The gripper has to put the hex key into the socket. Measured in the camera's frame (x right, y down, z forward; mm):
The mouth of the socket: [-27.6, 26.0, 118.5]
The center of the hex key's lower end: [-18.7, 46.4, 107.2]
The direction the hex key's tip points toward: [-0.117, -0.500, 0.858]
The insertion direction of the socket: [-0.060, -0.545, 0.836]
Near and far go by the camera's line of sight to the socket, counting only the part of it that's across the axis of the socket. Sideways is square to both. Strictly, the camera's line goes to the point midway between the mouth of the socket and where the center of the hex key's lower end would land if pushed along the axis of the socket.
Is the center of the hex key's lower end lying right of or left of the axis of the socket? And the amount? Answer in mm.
10 mm right

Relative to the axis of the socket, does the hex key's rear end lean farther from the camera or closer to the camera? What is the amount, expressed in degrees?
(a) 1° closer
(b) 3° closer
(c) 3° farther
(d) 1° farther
b

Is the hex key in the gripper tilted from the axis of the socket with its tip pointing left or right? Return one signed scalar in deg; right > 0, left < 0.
-3

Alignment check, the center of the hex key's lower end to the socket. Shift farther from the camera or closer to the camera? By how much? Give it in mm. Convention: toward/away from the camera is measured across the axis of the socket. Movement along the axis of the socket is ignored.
9 mm closer
